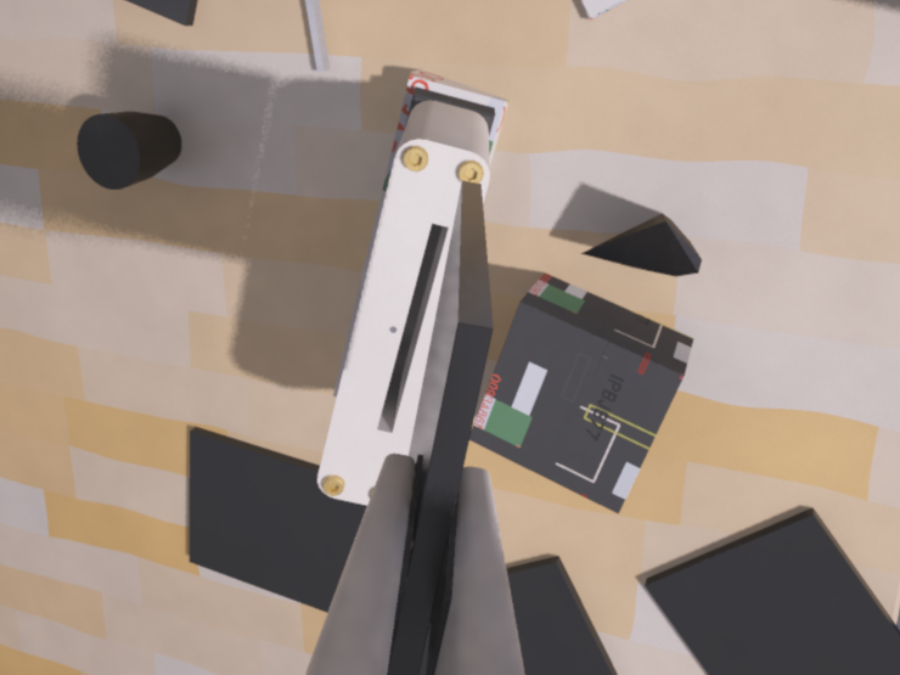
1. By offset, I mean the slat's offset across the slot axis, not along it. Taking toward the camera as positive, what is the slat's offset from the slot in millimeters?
26 mm
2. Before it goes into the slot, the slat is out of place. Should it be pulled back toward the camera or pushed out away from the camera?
Pushed out
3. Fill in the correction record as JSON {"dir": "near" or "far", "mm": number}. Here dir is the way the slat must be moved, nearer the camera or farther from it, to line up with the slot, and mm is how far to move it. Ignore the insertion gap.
{"dir": "far", "mm": 26}
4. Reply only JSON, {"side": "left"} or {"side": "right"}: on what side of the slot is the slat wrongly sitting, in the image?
{"side": "right"}
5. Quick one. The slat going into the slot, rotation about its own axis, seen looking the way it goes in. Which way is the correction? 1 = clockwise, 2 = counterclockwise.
1
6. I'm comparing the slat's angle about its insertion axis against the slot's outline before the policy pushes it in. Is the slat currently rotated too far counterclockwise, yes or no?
Yes.
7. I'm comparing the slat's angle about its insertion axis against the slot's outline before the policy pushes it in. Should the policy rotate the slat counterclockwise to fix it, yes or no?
No.
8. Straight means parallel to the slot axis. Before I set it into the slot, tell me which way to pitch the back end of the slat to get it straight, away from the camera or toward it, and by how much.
Away from the camera by 6°
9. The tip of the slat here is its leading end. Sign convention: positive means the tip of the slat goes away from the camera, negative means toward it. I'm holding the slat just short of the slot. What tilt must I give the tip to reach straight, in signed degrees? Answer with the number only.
-6
